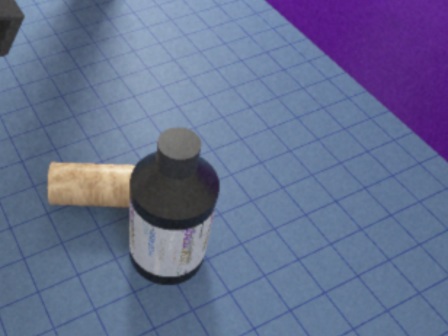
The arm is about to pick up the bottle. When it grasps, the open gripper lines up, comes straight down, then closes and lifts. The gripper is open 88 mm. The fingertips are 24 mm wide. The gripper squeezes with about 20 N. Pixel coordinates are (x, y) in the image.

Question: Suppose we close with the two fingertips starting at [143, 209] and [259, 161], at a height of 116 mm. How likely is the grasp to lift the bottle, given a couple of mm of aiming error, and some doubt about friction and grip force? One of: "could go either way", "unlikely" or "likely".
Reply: unlikely
